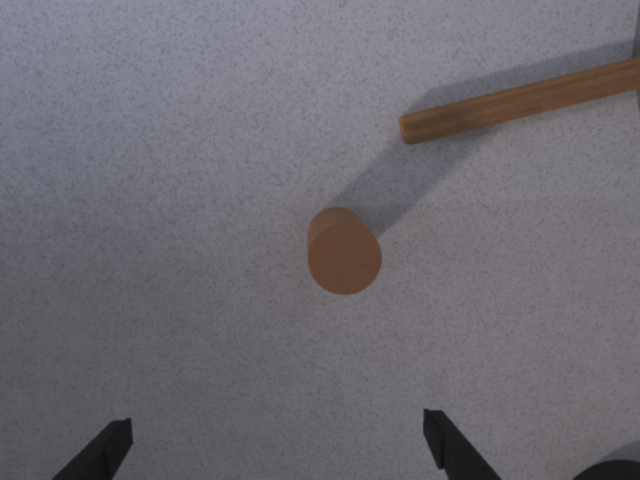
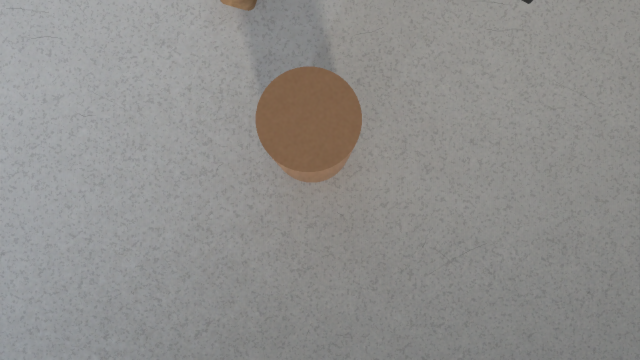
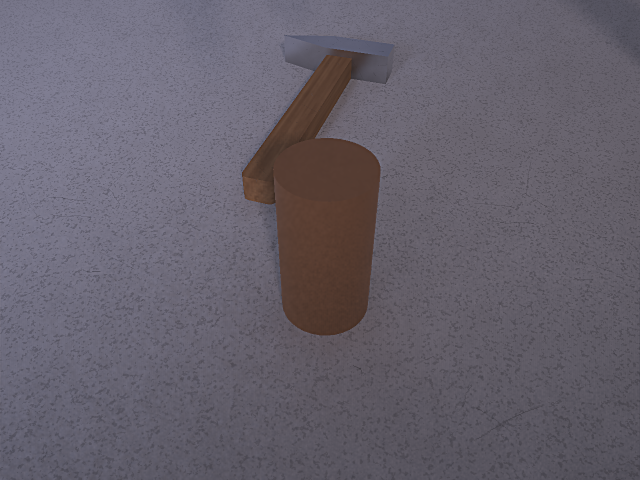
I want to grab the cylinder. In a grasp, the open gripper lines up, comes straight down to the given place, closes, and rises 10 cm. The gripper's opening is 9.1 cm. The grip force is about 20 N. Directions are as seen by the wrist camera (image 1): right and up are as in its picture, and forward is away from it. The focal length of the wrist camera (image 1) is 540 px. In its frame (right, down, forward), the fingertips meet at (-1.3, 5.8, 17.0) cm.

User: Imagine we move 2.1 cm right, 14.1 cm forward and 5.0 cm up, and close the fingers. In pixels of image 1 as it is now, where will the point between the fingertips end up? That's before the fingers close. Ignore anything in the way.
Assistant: (334, 254)

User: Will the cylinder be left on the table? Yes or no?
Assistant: No
